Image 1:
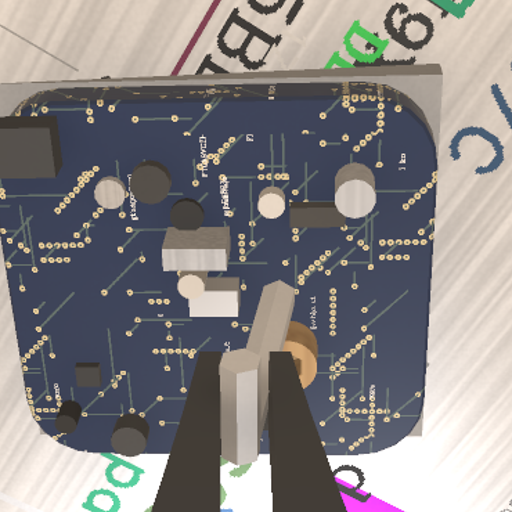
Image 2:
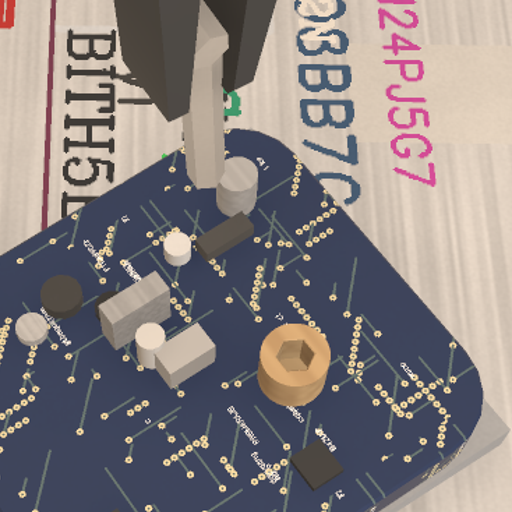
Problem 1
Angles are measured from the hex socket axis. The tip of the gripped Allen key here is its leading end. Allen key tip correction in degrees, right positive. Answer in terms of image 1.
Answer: -6
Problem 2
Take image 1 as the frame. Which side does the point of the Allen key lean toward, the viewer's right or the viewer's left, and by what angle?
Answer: The viewer's right, 6°
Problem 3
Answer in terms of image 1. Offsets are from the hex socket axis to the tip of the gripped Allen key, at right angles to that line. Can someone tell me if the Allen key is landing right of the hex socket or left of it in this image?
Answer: It's landing left of it.
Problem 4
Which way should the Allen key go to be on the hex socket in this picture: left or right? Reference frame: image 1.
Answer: right
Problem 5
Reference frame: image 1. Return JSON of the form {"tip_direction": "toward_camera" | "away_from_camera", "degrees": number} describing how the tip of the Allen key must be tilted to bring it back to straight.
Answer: {"tip_direction": "away_from_camera", "degrees": 6}
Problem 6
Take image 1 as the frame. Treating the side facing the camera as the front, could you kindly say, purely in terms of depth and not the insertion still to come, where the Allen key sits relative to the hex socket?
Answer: In front of it
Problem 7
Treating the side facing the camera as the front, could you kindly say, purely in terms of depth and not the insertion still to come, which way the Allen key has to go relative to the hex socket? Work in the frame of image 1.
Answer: Toward the back
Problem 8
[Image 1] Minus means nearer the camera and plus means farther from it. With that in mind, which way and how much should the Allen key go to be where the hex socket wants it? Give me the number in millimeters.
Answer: +23.0 mm
